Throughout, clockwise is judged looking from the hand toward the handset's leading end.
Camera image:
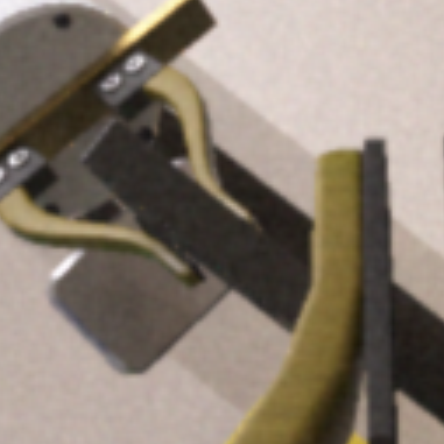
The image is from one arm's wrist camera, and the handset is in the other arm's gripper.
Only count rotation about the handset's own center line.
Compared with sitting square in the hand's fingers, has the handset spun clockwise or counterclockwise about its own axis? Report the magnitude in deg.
Clockwise, 11 degrees
